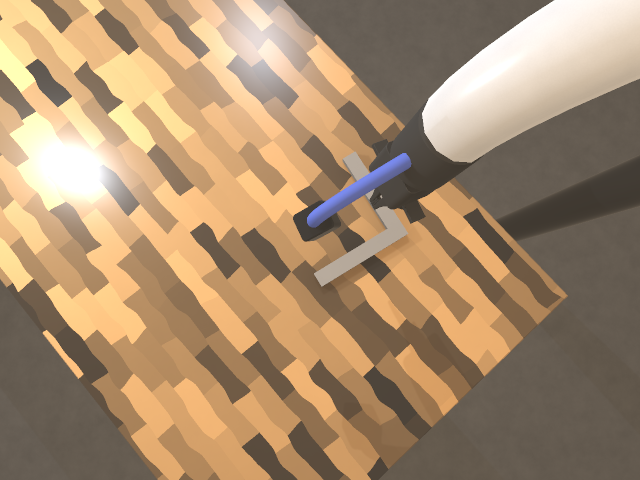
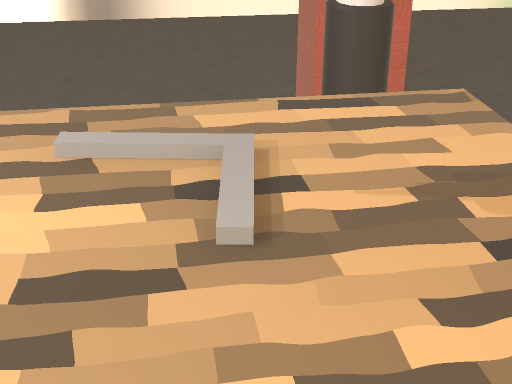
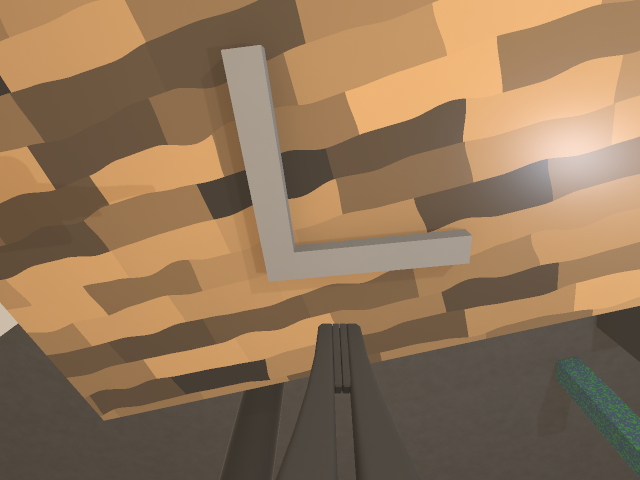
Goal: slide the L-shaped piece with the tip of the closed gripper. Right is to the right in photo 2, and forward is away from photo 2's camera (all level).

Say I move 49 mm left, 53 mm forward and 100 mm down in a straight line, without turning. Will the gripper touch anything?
No.
